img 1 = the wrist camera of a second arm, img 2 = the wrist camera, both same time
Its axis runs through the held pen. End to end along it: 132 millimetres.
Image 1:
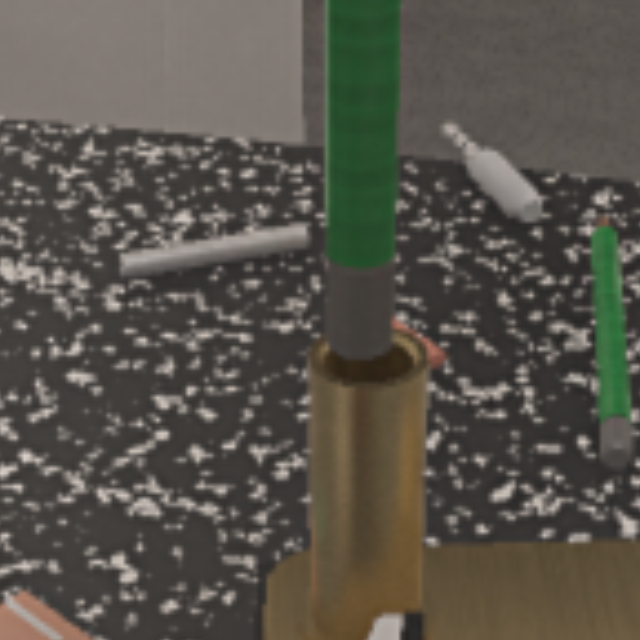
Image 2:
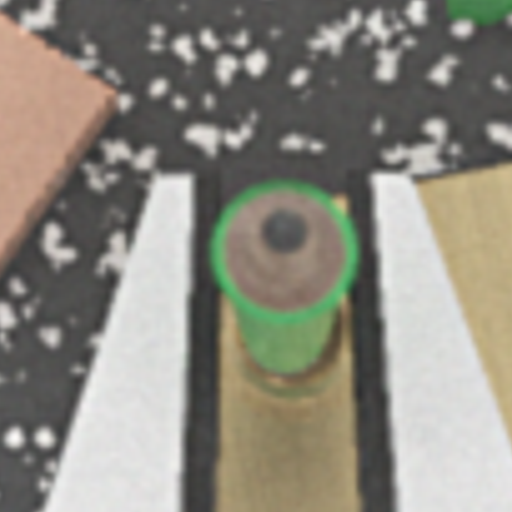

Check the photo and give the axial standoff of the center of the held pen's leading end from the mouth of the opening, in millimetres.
1.6 mm
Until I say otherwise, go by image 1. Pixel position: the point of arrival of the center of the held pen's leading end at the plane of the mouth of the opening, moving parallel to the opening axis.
[359, 358]
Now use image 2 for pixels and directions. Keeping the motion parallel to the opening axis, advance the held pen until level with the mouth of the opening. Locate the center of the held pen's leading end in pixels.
[283, 336]
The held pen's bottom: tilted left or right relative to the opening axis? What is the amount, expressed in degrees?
left, 0.1 degrees
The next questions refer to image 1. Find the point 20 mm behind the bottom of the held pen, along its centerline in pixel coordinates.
[361, 199]
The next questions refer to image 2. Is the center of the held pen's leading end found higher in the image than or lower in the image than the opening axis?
lower
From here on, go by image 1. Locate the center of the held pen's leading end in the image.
[359, 347]
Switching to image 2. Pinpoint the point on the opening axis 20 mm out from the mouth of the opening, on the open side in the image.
[293, 317]
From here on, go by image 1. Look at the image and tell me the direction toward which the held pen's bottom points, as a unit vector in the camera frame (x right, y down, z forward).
[-0.02, 0.83, 0.56]
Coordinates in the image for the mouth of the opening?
[368, 355]
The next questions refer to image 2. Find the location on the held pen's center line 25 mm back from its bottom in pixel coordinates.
[284, 324]
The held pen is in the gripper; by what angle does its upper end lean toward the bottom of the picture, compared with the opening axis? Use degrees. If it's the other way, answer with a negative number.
+0.2
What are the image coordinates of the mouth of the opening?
[292, 328]
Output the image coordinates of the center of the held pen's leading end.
[283, 336]
